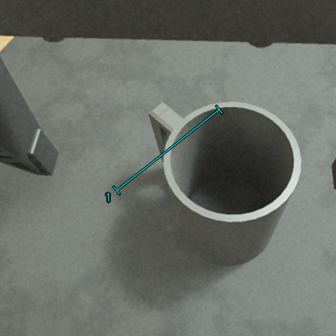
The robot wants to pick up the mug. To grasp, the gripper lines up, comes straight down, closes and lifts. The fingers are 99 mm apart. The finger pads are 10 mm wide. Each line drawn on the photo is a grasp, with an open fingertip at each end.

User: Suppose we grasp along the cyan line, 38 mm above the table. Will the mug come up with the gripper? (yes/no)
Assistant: yes
